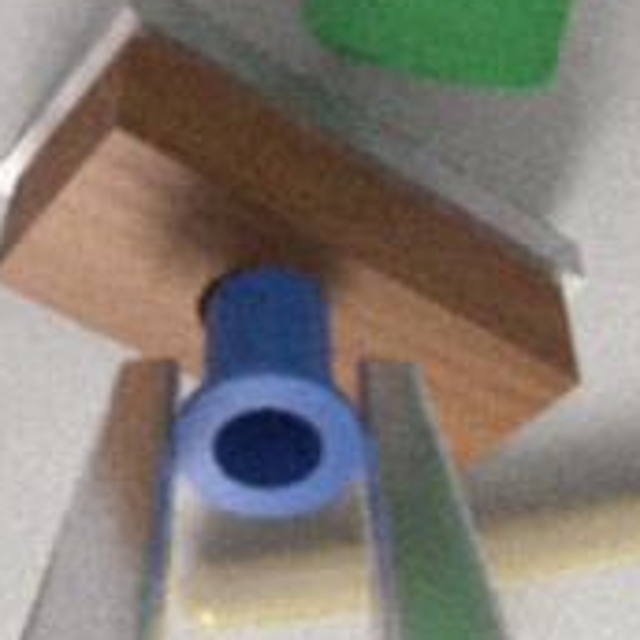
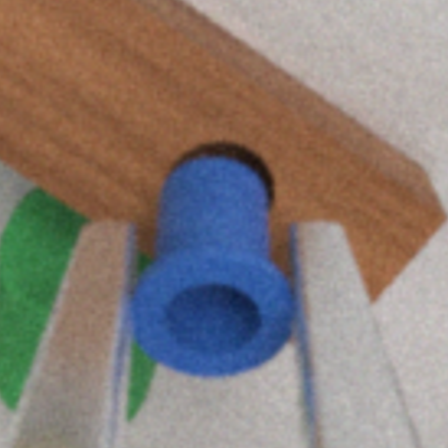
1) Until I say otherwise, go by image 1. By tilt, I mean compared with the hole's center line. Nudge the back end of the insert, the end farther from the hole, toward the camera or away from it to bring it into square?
Away from it
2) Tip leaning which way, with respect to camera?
Away from the camera.
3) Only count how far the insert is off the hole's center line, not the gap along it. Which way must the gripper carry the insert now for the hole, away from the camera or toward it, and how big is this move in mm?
Away from the camera, 1 mm.
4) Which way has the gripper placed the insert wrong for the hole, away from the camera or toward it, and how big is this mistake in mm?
Toward the camera, 1 mm.
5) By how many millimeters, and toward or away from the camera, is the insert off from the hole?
1 mm toward the camera.
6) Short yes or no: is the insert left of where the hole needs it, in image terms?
No
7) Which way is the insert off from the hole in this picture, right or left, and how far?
Right, 1 mm
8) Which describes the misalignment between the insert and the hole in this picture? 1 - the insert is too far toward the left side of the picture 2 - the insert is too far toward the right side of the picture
2
